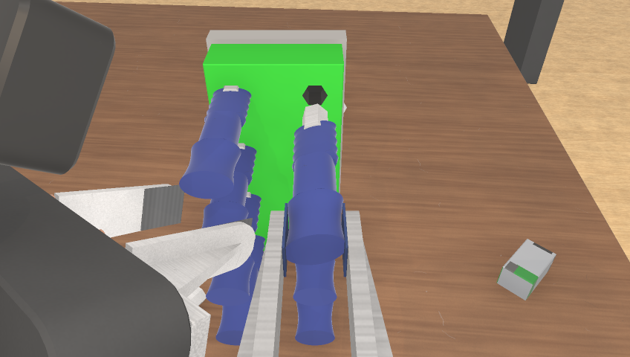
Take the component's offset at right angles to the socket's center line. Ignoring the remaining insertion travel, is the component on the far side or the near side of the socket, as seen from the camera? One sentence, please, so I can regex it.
It is on the near side.
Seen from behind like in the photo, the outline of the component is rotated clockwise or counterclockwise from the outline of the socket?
counterclockwise
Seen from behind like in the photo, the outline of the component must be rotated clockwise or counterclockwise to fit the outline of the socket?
clockwise
